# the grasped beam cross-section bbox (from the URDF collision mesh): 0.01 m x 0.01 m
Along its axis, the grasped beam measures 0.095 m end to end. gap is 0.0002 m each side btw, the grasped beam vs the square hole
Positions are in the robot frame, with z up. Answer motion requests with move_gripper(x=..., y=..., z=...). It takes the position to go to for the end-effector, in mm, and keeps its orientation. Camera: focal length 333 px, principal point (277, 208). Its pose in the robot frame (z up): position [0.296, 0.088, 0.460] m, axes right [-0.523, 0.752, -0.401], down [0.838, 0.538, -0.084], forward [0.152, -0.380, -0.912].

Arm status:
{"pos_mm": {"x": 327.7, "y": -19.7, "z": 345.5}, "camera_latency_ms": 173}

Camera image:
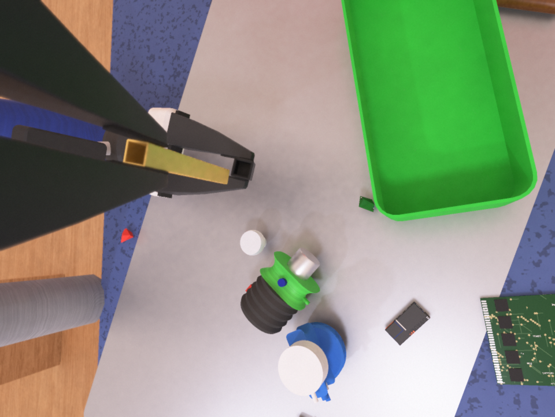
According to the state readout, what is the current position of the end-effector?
{"x": 327.7, "y": -19.7, "z": 345.5}
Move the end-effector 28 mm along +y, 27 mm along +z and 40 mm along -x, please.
move_gripper(x=287.7, y=8.3, z=372.5)
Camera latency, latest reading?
173 ms
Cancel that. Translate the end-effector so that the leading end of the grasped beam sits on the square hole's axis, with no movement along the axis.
move_gripper(x=316.1, y=-13.7, z=341.3)
